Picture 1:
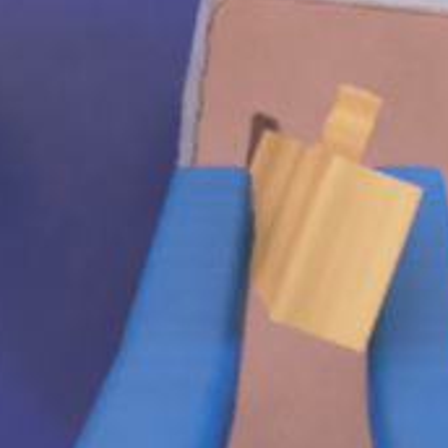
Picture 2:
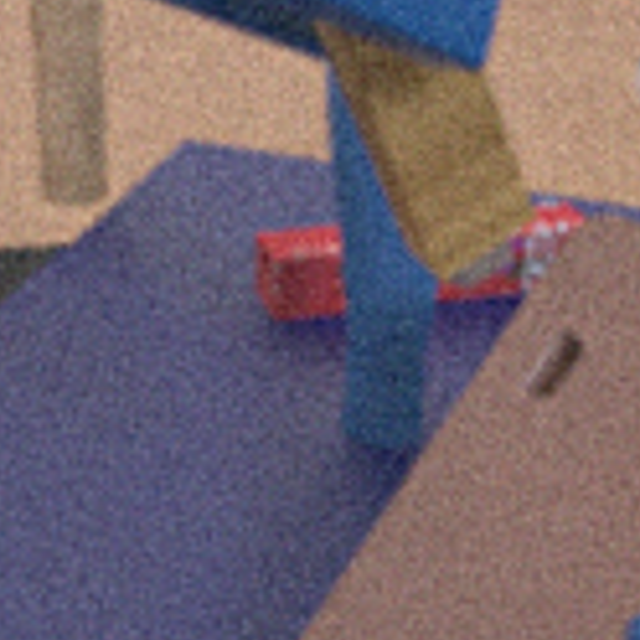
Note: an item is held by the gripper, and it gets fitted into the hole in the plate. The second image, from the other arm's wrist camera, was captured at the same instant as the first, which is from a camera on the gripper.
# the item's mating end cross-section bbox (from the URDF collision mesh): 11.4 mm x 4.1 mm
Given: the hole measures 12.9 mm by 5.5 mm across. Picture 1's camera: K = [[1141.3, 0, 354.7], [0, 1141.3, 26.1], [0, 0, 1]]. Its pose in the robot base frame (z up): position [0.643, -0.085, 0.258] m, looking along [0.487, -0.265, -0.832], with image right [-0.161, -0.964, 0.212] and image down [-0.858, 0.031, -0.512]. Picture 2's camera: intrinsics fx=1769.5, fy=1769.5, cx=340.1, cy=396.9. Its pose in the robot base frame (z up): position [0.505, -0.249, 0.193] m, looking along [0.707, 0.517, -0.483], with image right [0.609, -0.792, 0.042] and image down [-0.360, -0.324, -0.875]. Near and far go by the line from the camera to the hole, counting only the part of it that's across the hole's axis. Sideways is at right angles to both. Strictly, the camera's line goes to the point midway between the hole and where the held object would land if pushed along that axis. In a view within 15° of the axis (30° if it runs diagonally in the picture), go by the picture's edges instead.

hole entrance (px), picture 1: (262, 145)
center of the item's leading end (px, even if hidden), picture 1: (269, 185)
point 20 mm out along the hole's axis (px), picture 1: (272, 181)
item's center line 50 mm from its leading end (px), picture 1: (308, 219)
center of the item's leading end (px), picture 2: (484, 268)
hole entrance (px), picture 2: (555, 367)
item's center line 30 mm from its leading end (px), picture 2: (429, 121)
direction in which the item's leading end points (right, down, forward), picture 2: [0.32, 0.63, 0.71]
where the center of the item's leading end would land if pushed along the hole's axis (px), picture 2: (555, 351)
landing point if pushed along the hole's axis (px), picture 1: (256, 133)
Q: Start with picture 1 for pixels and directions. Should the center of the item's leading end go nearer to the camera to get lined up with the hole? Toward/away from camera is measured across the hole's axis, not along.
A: no
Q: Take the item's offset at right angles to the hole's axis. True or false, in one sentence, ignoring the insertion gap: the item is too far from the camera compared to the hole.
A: False, it is not too far from the camera.
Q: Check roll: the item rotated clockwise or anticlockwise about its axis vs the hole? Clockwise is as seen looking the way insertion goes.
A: clockwise
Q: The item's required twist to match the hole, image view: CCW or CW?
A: CCW
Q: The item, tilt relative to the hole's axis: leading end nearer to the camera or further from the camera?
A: further
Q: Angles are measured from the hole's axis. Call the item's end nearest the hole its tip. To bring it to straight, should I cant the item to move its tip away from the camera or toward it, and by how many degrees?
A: Tip toward the camera, 15°
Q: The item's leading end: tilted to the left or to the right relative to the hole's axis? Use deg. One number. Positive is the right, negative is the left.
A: -4
